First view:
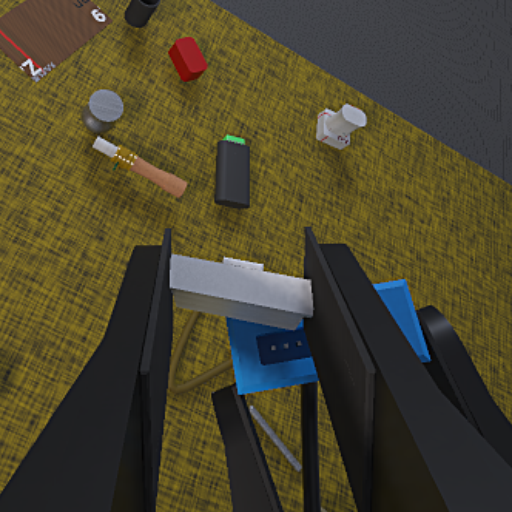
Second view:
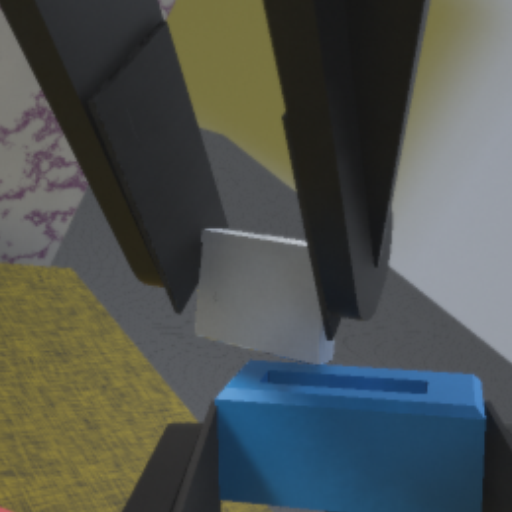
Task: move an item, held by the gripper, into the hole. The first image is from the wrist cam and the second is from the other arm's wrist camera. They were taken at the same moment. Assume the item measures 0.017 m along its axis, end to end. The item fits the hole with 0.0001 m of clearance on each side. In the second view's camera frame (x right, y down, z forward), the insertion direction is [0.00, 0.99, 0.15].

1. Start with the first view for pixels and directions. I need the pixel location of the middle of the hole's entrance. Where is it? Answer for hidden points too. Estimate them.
(319, 339)

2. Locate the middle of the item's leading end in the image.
(236, 305)

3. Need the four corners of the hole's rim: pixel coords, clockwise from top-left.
(255, 335), (376, 313), (385, 344), (261, 366)

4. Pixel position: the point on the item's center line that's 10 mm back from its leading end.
(238, 293)

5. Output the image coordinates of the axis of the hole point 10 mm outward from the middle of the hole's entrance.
(325, 336)

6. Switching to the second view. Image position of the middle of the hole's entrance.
(343, 381)

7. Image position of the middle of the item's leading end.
(261, 347)

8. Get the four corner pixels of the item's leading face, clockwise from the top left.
(193, 335), (212, 331), (333, 360), (317, 366)

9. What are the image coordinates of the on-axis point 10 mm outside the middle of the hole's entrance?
(344, 312)

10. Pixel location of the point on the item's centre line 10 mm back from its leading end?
(267, 284)

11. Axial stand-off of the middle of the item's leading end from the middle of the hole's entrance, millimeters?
1 mm

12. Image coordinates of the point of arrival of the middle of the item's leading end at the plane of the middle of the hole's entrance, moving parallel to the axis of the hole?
(261, 357)

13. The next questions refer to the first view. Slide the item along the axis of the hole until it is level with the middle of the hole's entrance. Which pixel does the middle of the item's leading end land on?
(236, 306)

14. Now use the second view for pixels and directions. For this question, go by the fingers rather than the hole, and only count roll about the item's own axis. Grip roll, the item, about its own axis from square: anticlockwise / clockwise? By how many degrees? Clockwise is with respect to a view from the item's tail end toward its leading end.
11° clockwise

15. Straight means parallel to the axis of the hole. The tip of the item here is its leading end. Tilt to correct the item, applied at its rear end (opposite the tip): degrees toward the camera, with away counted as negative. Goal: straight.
4°

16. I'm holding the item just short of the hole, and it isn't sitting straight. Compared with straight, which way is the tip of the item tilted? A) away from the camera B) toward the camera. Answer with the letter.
B

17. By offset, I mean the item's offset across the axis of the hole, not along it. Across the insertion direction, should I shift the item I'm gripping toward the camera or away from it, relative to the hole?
I should shift it toward the camera.

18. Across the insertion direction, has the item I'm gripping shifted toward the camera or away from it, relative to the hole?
It has shifted away from the camera.

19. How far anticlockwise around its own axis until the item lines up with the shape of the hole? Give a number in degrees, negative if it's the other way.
+20

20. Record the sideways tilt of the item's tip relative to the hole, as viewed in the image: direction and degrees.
Left, 6°

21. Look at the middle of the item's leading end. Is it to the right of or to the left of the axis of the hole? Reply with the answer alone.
left

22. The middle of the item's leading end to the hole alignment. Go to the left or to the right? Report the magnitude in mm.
12 mm right
